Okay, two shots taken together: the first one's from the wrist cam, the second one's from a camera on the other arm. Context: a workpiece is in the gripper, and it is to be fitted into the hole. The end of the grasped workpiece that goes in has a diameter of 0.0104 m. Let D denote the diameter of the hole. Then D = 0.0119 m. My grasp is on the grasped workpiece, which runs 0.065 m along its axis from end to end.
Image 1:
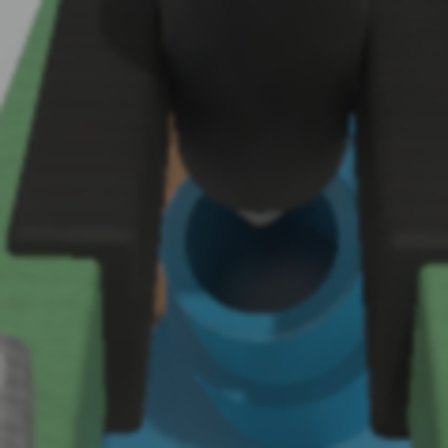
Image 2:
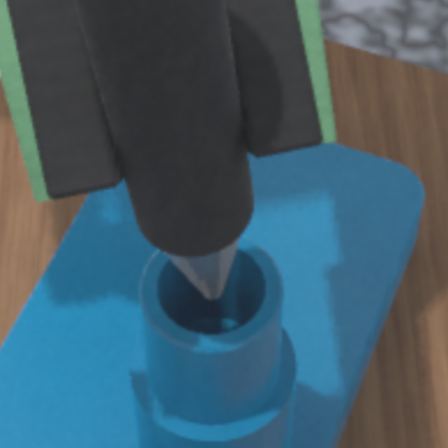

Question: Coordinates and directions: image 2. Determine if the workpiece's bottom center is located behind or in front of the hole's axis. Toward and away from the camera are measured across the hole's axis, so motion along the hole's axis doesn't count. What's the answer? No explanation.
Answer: In front
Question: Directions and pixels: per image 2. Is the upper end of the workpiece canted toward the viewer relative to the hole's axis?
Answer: Yes
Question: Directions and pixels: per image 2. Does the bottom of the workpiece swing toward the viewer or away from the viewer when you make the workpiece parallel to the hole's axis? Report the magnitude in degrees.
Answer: 3° toward
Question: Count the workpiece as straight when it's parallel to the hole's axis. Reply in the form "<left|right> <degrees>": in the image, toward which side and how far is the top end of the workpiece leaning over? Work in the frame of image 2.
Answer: left 5
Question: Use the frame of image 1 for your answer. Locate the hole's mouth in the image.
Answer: (261, 238)
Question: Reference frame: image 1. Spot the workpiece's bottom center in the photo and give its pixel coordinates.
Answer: (260, 211)
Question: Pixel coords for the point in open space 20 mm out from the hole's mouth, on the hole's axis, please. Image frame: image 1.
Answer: (232, 158)
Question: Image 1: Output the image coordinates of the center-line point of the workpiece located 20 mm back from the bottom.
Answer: (262, 115)
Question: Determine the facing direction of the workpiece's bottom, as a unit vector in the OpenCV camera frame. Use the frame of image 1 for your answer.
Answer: [0.00, 0.36, 0.93]
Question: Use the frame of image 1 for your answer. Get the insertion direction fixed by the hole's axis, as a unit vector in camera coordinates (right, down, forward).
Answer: [0.10, 0.32, 0.94]
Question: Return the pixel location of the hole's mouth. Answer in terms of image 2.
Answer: (211, 287)
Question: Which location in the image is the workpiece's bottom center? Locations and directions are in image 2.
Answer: (212, 290)
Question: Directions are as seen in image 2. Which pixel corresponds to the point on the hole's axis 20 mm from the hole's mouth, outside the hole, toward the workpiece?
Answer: (208, 177)
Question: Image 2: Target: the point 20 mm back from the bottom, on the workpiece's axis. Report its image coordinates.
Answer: (190, 189)
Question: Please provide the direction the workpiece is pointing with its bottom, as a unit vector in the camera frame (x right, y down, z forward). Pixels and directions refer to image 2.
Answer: [0.09, 0.57, 0.82]
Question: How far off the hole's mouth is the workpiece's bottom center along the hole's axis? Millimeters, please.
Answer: 2 mm
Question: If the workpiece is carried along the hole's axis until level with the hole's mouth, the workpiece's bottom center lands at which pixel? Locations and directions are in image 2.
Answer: (213, 300)
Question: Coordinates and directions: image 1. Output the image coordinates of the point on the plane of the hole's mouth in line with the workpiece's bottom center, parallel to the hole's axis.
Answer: (262, 218)
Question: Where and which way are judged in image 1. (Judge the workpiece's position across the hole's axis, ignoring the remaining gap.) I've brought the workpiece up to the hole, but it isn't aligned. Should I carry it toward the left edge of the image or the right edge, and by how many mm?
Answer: The left edge, 1 mm
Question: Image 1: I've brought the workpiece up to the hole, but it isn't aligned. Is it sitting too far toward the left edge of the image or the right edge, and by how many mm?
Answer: The right edge, 1 mm
